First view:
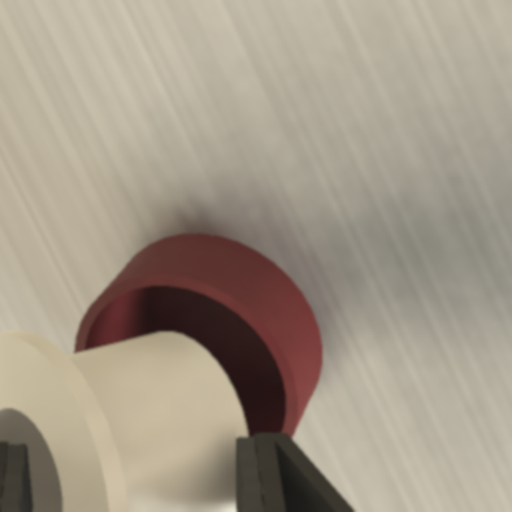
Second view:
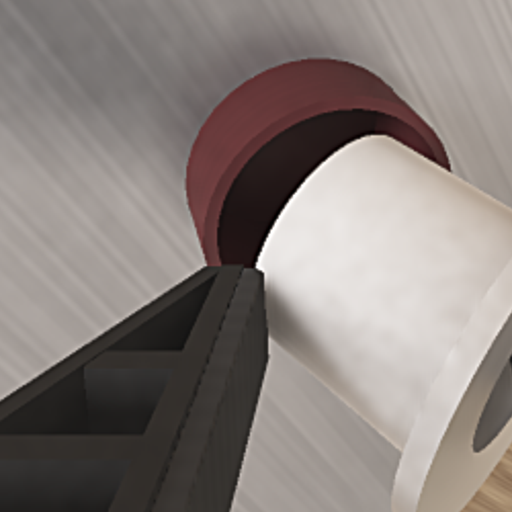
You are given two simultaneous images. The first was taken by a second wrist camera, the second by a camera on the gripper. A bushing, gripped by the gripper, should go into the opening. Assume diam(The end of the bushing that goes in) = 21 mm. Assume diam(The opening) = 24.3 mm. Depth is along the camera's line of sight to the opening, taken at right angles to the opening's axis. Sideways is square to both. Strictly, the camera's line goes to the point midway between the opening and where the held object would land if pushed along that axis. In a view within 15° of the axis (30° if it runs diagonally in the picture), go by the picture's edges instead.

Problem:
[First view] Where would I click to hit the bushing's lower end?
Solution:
(180, 430)
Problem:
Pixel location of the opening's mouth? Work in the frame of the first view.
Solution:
(181, 383)
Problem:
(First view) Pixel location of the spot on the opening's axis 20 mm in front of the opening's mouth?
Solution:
(107, 497)
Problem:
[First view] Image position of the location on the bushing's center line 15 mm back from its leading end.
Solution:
(67, 468)
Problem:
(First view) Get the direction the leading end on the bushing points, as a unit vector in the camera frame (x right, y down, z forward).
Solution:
[0.76, -0.04, 0.65]
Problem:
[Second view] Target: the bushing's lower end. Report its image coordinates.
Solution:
(335, 234)
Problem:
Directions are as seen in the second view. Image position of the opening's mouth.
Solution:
(336, 217)
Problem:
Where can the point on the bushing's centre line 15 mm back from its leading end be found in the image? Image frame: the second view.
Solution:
(466, 328)
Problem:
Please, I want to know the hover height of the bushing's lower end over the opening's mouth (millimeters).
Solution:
5 mm
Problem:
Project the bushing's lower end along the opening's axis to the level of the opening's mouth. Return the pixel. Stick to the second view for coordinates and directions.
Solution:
(317, 205)
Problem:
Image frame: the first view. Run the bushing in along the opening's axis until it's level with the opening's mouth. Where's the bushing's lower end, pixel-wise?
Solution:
(198, 402)
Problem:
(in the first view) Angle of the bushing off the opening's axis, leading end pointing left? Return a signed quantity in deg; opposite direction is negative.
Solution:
-30
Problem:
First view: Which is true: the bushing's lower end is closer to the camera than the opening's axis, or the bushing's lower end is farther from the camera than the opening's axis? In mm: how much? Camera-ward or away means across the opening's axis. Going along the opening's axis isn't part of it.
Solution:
farther, 1 mm
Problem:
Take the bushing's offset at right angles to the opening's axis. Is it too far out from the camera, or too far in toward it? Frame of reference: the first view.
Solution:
Too far out from the camera, 1 mm.
